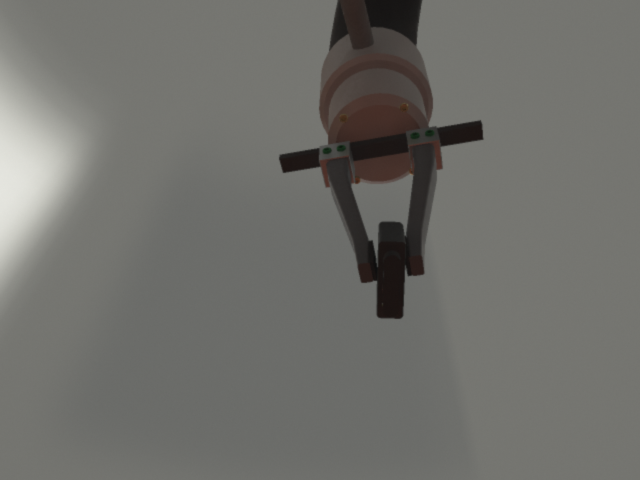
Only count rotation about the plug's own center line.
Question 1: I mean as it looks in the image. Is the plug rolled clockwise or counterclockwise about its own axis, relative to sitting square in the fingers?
clockwise
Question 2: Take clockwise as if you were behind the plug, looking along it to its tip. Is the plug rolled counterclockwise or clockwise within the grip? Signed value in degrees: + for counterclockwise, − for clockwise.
11
